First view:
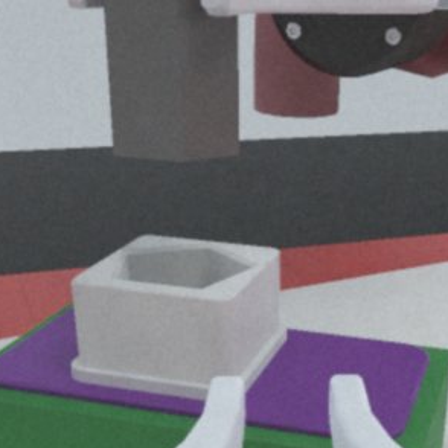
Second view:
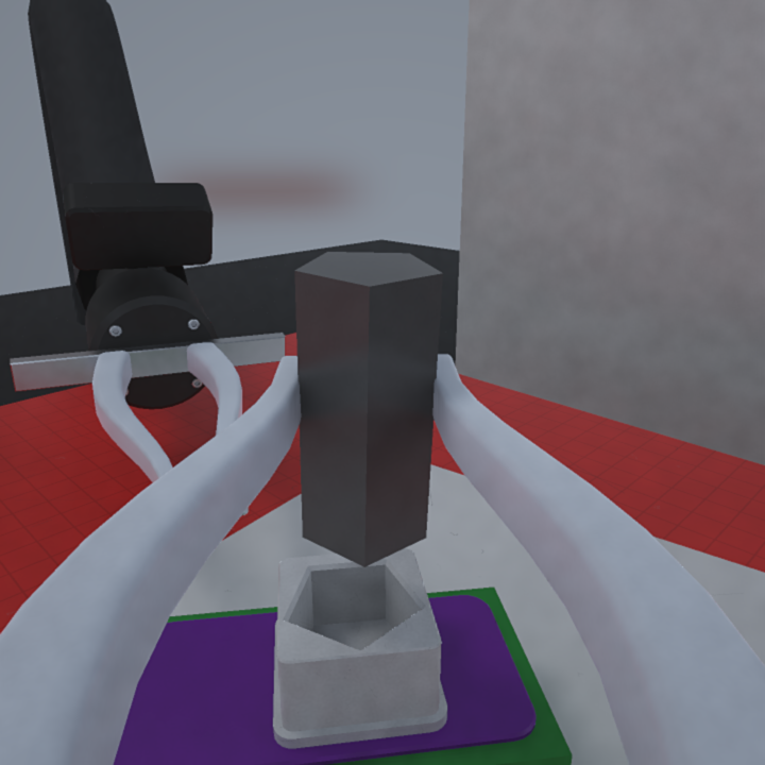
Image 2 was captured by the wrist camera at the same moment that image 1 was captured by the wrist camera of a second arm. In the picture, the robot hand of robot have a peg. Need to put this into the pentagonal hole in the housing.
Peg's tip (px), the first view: (175, 152)
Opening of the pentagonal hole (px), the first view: (181, 263)
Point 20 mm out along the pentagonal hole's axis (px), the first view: (177, 176)
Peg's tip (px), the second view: (364, 525)
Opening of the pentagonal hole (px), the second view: (353, 598)
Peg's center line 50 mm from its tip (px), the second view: (368, 317)
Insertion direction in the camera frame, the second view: [0.00, 0.94, 0.35]
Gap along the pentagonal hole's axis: 24.0 mm
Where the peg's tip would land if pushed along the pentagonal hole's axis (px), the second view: (365, 610)
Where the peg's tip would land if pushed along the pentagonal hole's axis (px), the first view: (179, 256)
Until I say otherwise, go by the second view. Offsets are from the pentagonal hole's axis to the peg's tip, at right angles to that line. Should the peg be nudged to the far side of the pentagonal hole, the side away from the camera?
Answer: Yes
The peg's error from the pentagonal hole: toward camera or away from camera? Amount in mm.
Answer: Toward camera, 4.9 mm.
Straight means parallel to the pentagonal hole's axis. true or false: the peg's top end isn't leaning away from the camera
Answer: true
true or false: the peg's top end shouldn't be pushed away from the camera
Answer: false
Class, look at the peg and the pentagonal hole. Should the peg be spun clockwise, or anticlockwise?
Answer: anticlockwise
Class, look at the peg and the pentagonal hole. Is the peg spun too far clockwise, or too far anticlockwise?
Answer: clockwise
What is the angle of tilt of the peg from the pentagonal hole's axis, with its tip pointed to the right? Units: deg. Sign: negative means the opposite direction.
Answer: -1
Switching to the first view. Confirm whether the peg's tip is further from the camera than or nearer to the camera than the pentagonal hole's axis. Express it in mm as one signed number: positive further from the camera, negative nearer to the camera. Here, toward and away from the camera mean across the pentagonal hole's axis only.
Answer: 5.8
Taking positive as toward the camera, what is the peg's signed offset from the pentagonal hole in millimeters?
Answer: -5.8 mm
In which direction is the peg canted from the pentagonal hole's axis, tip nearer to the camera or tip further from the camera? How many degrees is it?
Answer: Nearer, 4°
